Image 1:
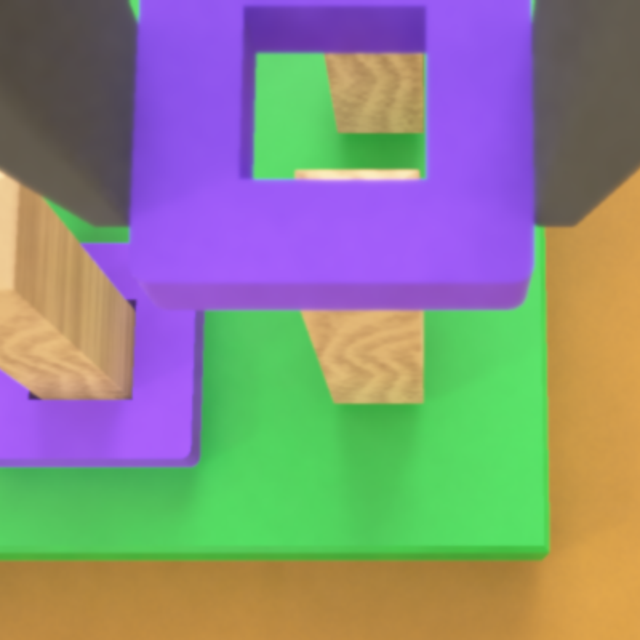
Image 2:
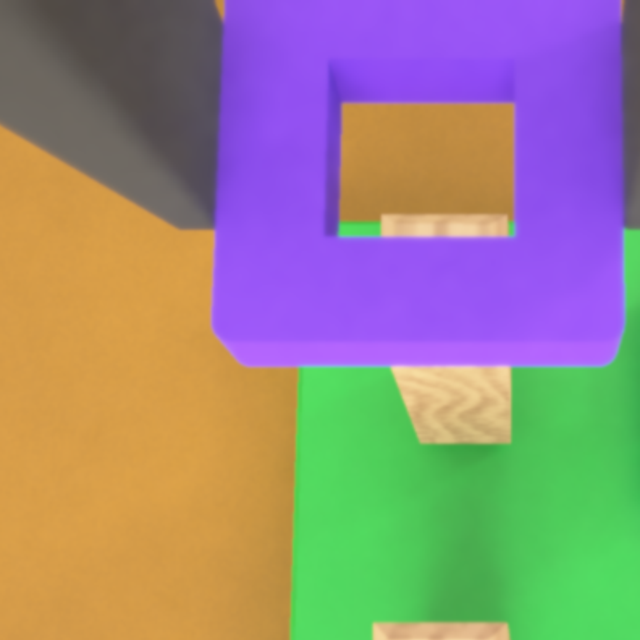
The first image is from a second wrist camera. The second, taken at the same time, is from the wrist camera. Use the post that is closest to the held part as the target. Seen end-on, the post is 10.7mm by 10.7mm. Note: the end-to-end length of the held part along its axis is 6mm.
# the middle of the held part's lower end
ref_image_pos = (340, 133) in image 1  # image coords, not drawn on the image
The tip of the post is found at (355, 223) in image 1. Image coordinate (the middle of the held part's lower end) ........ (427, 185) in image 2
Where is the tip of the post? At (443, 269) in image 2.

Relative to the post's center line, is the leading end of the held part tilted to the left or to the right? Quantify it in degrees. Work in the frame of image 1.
0°
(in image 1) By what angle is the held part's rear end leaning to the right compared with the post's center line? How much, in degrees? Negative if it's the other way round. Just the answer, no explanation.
0
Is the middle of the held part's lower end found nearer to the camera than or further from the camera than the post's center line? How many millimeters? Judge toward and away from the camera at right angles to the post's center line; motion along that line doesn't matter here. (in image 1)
0.0 mm
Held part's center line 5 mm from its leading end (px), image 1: (335, 100)
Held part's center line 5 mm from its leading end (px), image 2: (422, 154)
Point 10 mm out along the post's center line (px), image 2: (434, 224)
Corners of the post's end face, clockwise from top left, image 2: (396, 223), (490, 224), (490, 315), (394, 315)
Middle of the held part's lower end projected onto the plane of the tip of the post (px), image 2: (442, 269)
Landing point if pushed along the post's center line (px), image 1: (356, 222)
